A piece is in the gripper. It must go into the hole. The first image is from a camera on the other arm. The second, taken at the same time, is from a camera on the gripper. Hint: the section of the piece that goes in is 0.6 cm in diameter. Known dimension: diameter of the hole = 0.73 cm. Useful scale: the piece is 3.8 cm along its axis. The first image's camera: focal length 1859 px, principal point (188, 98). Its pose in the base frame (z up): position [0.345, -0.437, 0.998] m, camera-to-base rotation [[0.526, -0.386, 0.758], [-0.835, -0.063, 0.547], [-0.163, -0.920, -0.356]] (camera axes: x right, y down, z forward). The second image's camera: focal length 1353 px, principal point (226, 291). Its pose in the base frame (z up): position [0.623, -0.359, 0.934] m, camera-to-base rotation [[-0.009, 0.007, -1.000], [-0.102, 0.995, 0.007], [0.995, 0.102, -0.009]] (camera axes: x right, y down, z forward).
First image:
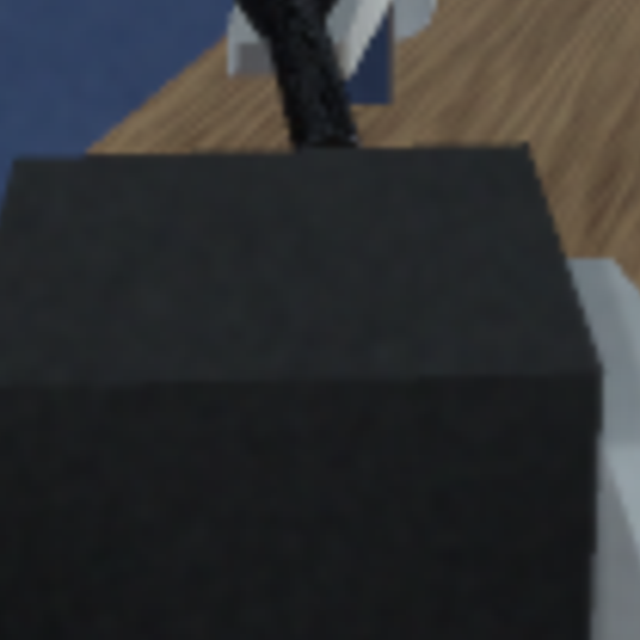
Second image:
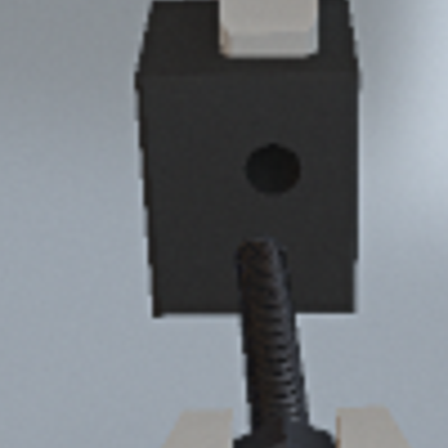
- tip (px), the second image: (260, 255)
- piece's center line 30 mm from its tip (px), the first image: (292, 15)

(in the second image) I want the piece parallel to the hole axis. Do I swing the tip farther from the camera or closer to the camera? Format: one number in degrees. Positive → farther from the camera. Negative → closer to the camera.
5

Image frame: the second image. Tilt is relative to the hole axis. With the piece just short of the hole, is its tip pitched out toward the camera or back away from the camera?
Out toward the camera
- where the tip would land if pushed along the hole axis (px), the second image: (260, 168)
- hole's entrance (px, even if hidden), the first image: (341, 281)
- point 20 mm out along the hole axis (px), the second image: (273, 244)
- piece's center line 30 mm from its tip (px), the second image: (280, 428)

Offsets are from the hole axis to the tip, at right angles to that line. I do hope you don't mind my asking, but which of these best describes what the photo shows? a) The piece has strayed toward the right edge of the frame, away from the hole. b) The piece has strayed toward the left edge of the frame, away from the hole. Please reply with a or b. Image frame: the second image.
b
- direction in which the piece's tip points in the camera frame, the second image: [-0.04, -0.58, 0.82]
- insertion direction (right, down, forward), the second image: [0.03, -0.51, 0.86]
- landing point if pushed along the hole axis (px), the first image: (344, 300)
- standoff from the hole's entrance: 0.0230 m
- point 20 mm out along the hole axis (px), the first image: (329, 162)
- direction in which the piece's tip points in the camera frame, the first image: [0.06, 0.45, -0.89]
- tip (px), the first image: (331, 164)
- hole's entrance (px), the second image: (273, 169)

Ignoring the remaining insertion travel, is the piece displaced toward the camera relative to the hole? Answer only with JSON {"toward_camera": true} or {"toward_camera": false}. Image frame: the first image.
{"toward_camera": false}

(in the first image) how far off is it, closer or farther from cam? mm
farther, 1.6 mm
